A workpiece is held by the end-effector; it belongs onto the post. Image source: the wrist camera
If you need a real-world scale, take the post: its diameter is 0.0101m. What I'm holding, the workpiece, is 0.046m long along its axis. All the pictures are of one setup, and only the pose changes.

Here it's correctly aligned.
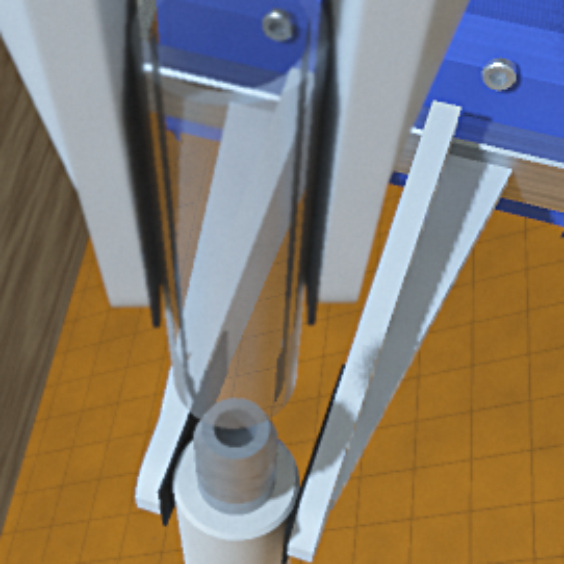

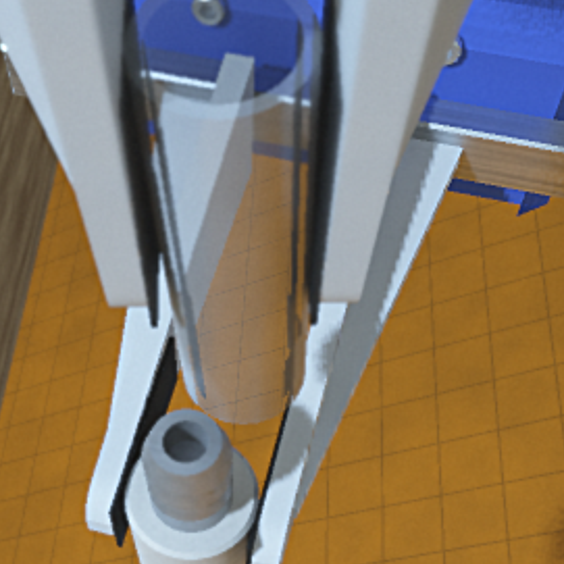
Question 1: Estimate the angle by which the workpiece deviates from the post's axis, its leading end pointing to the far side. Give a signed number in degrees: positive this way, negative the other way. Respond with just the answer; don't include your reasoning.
1

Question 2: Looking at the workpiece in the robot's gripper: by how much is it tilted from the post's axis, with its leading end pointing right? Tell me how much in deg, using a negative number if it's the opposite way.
2

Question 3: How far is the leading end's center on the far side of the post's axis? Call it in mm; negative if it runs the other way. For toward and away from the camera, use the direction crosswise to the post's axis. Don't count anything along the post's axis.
5

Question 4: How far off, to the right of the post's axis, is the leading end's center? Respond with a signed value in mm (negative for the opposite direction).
7

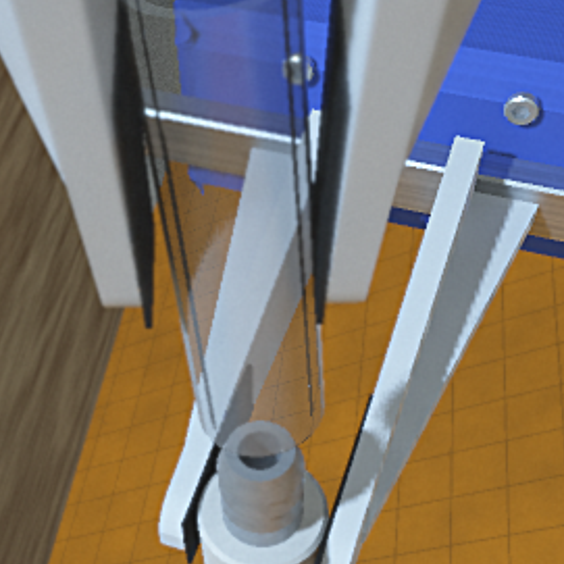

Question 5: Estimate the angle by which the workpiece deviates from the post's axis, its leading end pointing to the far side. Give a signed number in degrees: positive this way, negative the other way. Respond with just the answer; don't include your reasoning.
-9

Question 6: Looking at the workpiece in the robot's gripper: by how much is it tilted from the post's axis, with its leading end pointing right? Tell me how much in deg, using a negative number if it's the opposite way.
3

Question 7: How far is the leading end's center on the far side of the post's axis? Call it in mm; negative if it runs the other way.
-1

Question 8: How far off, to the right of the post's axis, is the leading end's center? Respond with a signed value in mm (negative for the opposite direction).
0

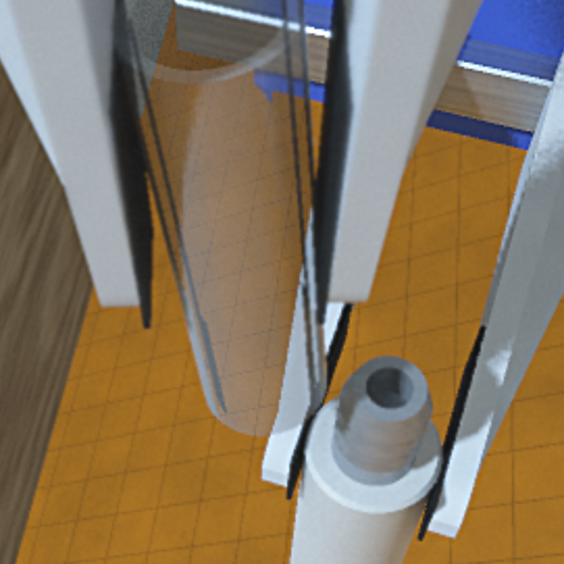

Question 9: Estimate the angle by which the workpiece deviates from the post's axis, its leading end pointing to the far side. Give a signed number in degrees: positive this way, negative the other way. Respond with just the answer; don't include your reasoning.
-2

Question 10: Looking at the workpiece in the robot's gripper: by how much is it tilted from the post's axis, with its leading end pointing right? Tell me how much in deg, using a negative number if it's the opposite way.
6

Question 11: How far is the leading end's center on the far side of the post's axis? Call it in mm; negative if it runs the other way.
-3

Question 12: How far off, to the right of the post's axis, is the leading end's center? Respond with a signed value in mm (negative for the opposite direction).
-13

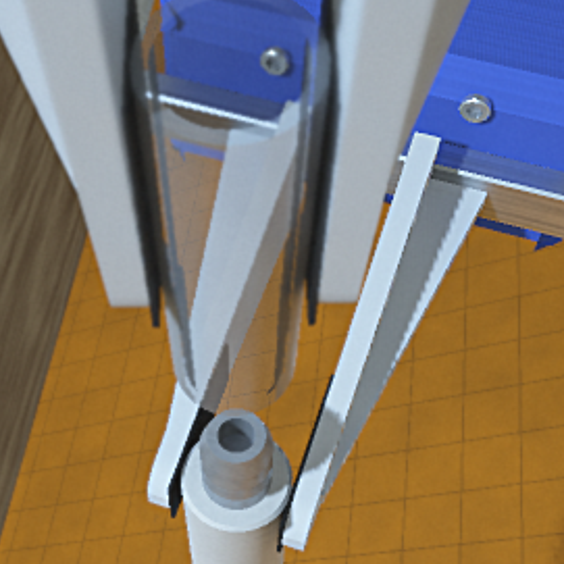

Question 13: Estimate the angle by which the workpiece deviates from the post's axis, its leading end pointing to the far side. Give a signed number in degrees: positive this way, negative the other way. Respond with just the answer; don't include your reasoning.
4

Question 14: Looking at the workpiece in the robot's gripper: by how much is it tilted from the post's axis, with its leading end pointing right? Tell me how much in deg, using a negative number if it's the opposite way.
0

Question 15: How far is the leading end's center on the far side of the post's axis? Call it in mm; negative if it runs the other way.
-4

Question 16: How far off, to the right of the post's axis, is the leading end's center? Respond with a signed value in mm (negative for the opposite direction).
0
